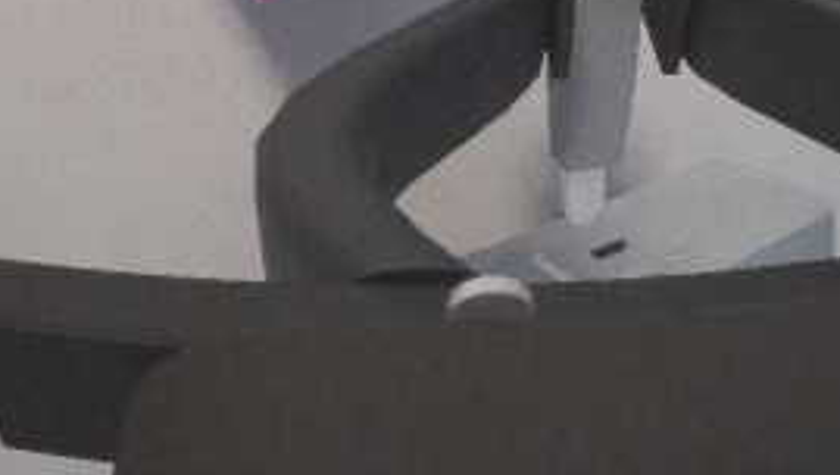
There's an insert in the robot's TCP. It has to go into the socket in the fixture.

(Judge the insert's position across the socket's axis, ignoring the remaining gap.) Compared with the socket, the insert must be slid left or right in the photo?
Right
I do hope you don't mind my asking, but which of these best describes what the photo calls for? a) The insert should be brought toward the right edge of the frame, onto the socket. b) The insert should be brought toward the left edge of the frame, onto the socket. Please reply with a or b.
a
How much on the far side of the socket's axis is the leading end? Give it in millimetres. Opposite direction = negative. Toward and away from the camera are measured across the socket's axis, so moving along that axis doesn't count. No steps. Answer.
-2
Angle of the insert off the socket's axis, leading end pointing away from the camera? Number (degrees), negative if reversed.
2
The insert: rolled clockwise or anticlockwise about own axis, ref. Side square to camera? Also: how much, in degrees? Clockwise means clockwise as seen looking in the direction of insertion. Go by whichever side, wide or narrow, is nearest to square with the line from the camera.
Unclear from this view: probably between 5° anticlockwise and 41° anticlockwise. I'd look again from closer, or from another side.
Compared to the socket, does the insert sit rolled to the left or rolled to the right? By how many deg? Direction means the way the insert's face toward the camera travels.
Hard to tell from this view: somewhere between 27° left and 9° right. I'd look again from closer, or from another side.
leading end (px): [580, 223]
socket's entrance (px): [611, 248]
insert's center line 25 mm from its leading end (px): [592, 43]
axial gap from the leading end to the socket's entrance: 6 mm
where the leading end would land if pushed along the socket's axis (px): [584, 259]
